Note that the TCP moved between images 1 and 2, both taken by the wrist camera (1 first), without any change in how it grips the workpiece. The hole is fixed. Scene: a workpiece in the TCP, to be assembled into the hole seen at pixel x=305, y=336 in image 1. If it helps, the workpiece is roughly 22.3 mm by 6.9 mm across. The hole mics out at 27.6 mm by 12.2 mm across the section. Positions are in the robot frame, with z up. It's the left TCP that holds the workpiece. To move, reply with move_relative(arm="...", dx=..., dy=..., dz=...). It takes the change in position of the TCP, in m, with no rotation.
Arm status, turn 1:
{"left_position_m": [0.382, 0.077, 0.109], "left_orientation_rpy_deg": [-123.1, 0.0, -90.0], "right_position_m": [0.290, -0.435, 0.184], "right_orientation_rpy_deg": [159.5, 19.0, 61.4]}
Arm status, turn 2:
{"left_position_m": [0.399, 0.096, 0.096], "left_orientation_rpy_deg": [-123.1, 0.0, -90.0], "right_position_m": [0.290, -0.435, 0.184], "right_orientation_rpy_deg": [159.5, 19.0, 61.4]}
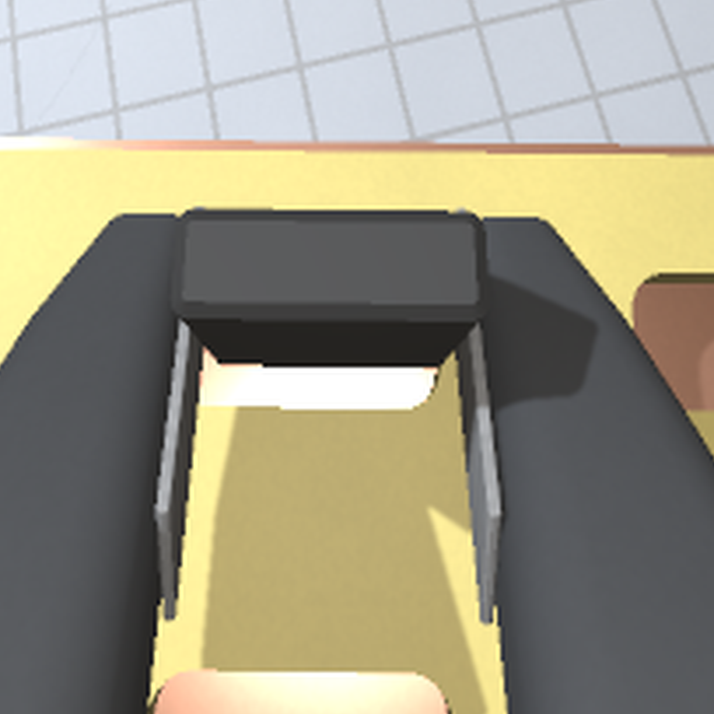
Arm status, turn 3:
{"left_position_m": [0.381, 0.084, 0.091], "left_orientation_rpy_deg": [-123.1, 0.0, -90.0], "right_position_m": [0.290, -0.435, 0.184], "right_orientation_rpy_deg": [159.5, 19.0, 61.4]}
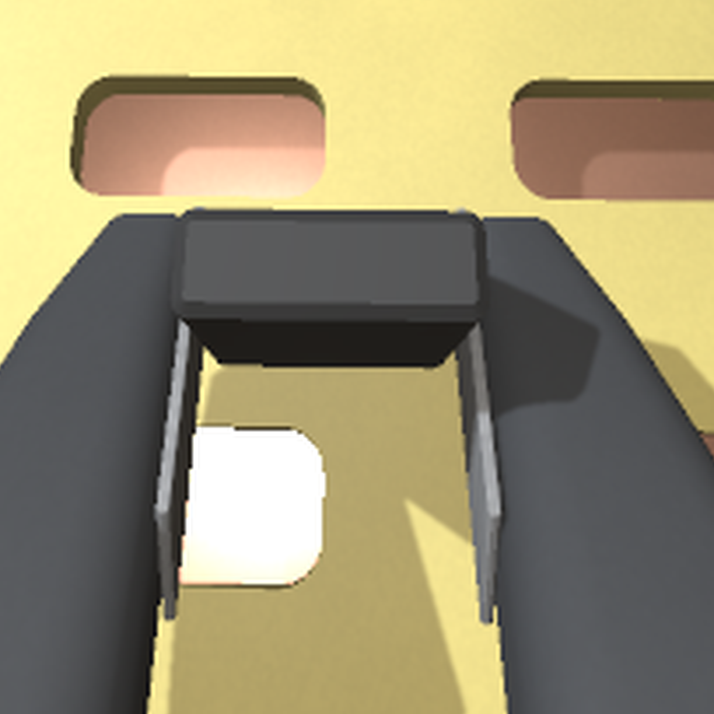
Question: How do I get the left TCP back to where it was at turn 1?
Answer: move_relative(arm="left", dx=0.001, dy=-0.007, dz=0.018)
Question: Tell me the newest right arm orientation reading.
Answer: [159.5, 19.0, 61.4]
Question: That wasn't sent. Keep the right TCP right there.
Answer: move_relative(arm="right", dx=0.000, dy=0.000, dz=0.000)
